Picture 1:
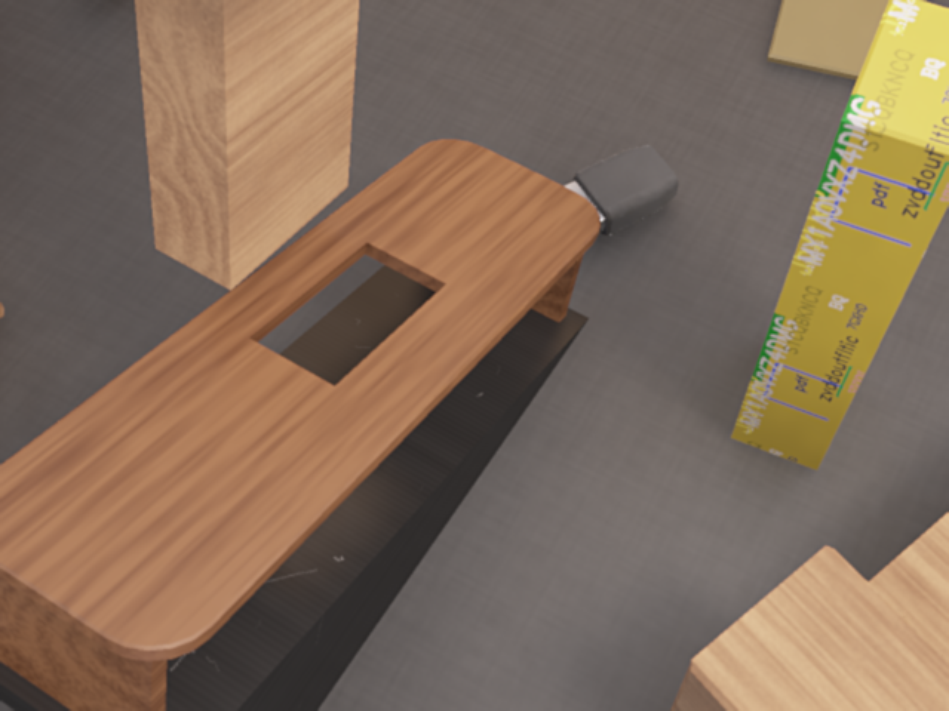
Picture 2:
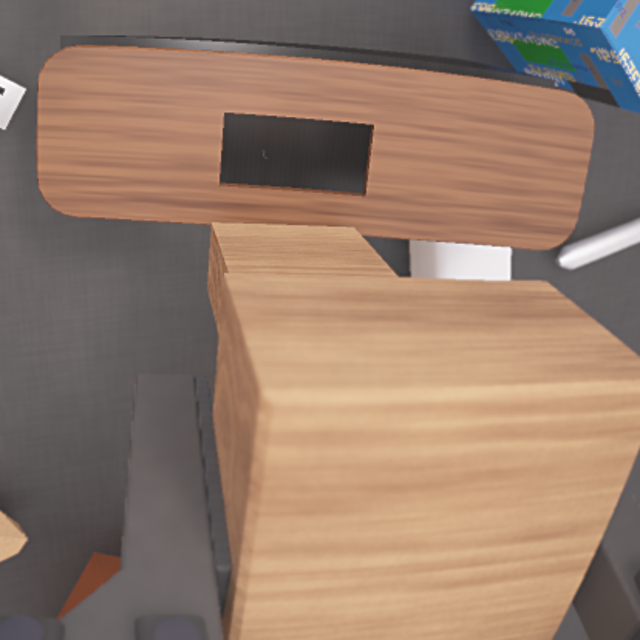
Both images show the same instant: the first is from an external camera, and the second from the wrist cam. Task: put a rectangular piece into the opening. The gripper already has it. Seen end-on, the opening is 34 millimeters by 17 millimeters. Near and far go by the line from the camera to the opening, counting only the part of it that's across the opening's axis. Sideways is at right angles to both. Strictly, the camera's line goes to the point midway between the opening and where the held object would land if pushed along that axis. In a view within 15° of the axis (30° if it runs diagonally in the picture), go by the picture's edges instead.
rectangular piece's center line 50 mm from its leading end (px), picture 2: (337, 362)
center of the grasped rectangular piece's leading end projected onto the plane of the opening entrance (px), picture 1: (252, 246)
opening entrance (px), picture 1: (352, 309)
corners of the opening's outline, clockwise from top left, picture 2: (224, 112), (374, 124), (365, 196), (219, 185)
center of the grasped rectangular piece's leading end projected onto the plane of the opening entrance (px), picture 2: (278, 247)
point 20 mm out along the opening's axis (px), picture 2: (306, 175)
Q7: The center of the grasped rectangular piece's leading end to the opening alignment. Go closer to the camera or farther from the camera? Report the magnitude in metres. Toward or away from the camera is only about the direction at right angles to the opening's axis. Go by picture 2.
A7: closer, 0.0199 m
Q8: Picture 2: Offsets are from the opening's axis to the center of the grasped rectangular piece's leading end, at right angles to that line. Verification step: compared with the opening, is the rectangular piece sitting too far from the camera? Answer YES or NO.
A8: YES
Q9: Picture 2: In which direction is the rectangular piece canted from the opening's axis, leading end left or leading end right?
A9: left
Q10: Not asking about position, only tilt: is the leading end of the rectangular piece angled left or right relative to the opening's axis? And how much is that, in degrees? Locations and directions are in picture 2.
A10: left, 6°
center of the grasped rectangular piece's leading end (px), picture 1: (254, 216)
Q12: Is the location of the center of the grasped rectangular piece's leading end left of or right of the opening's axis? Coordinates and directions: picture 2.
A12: left
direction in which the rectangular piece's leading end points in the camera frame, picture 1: [-0.12, 0.66, 0.74]
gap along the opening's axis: 0.0066 m
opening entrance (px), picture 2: (296, 154)
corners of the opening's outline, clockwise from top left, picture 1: (248, 337), (367, 242), (446, 283), (334, 386)
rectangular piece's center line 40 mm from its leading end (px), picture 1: (253, 17)
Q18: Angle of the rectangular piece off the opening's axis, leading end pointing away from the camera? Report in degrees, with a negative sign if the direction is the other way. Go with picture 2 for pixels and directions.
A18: -2
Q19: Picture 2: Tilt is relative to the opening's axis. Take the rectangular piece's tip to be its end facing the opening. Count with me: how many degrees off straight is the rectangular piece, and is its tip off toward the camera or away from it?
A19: 2 degrees, toward the camera.
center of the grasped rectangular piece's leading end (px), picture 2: (281, 257)
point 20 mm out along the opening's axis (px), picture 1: (366, 215)
